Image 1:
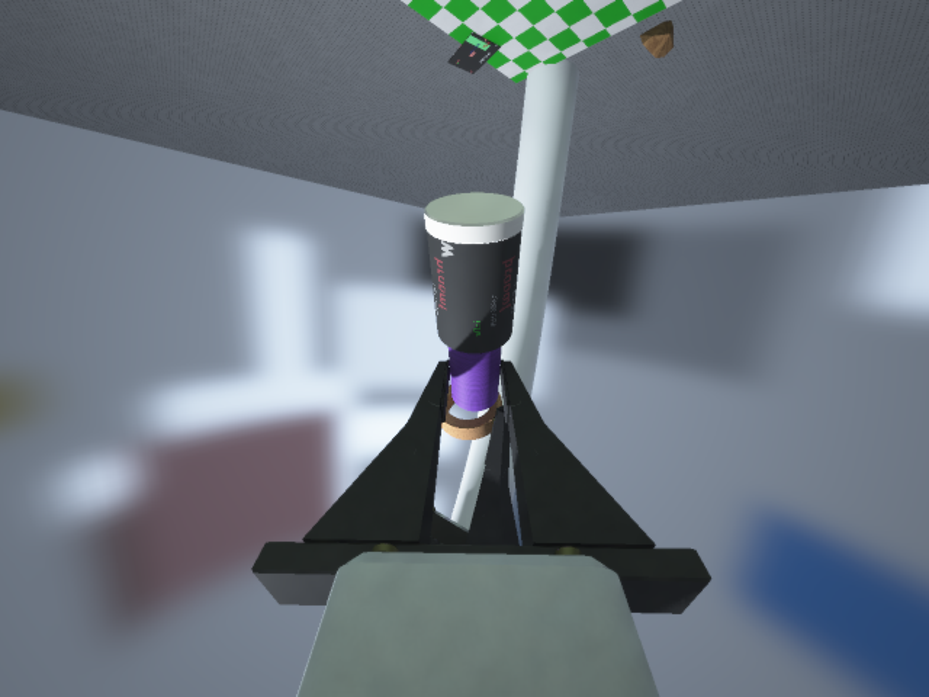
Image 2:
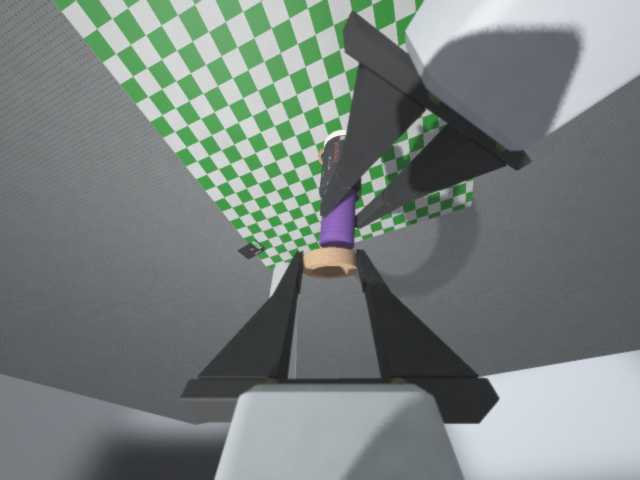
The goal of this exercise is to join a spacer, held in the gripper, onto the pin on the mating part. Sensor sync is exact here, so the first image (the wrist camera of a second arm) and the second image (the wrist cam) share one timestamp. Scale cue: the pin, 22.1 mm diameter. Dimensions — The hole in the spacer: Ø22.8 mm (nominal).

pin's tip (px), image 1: (475, 392)
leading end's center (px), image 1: (468, 401)
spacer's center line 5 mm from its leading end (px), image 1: (469, 408)
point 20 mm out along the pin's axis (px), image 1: (475, 418)
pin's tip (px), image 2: (336, 245)
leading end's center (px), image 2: (330, 257)
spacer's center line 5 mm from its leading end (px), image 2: (330, 265)
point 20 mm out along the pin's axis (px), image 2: (334, 276)
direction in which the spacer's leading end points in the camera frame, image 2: [-0.01, -0.91, 0.42]
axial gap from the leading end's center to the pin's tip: 8.5 mm
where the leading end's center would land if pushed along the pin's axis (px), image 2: (331, 244)
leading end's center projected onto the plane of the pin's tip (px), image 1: (468, 390)
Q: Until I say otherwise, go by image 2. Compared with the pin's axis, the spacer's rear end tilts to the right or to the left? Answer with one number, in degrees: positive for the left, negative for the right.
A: -6
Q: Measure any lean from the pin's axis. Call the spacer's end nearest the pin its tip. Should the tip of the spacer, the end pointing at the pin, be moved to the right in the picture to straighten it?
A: Yes
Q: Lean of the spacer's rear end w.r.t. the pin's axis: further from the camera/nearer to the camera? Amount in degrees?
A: nearer, 1 degree
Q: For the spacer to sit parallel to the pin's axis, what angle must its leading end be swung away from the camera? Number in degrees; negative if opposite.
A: -1
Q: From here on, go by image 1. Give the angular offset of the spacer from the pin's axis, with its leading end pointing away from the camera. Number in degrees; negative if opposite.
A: 4
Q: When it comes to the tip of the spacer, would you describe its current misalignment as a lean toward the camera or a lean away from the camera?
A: Away
